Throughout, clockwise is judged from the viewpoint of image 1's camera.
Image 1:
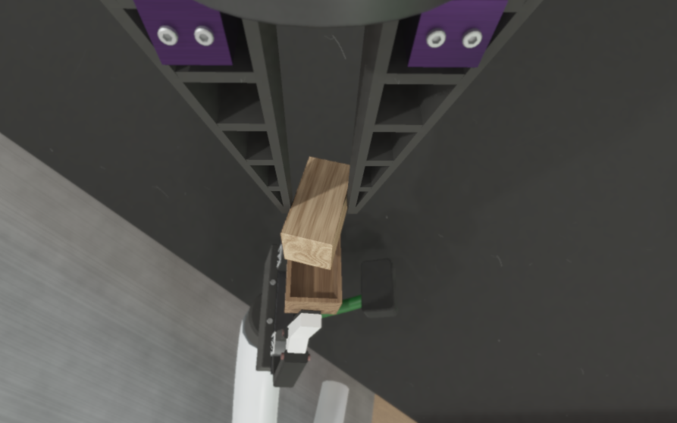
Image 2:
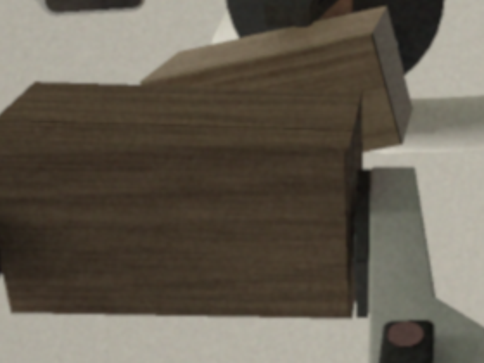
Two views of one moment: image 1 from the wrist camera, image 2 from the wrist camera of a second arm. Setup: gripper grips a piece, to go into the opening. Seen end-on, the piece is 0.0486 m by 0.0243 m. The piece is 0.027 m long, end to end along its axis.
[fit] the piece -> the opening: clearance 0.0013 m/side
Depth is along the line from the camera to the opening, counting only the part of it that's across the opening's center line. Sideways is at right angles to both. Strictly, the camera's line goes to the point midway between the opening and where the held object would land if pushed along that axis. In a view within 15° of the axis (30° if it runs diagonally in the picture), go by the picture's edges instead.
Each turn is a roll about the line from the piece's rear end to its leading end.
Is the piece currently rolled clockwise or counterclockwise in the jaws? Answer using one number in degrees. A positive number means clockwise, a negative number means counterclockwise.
15
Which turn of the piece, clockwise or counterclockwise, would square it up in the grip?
Counterclockwise
